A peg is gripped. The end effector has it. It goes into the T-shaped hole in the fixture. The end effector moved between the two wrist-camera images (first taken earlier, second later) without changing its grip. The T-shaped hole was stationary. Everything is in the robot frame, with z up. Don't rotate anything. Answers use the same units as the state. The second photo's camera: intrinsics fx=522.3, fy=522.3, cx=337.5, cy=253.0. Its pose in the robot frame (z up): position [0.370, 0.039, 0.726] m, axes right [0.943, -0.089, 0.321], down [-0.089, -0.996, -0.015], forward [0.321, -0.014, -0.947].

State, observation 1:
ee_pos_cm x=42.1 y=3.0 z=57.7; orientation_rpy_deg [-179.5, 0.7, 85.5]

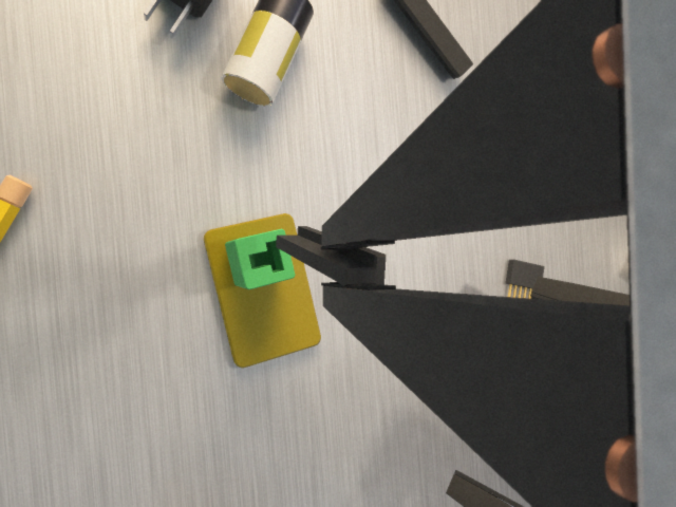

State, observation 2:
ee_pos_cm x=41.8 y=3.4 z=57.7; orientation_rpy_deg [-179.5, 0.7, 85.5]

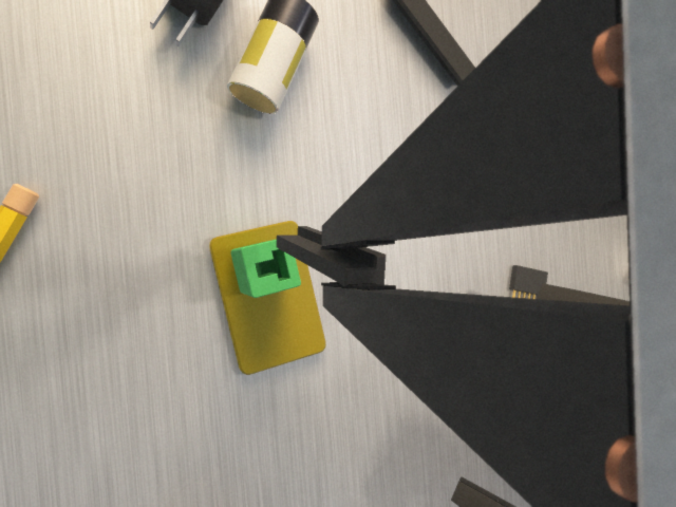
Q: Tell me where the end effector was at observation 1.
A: x=42.1 y=3.0 z=57.7
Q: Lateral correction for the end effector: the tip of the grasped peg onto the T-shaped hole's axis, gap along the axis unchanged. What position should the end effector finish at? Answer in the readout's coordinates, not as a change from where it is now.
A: x=41.5 y=2.4 z=57.7
